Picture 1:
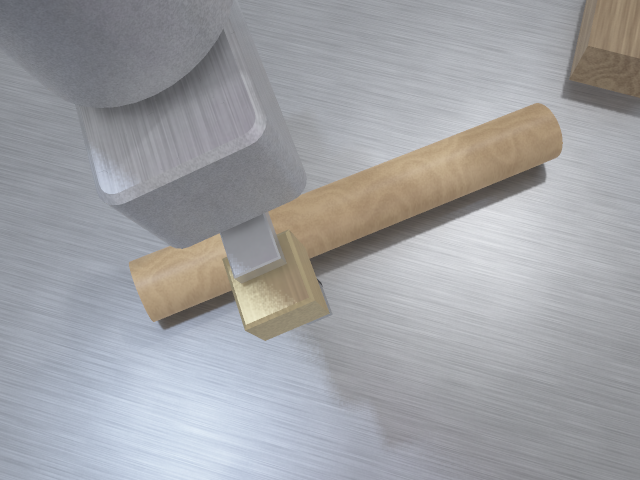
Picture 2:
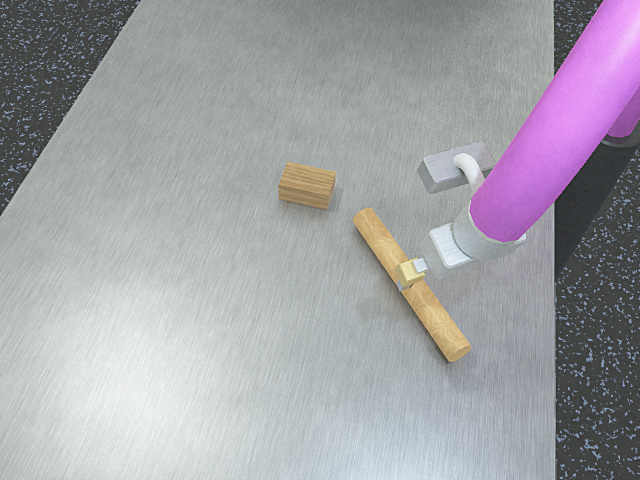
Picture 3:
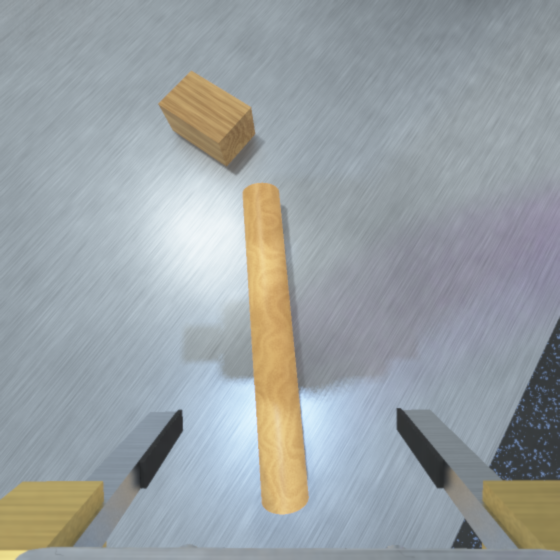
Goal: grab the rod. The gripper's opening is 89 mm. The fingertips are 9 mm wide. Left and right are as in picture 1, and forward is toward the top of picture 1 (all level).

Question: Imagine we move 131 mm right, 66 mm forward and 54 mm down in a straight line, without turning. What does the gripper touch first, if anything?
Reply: Nothing
